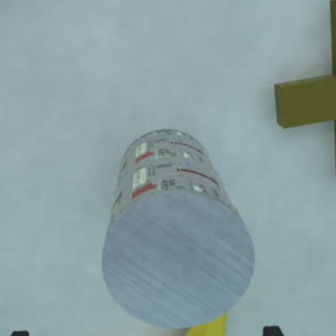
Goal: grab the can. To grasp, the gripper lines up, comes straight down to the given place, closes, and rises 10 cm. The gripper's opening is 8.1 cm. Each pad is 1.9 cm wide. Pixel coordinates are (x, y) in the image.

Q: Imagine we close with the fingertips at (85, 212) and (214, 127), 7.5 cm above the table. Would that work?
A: No
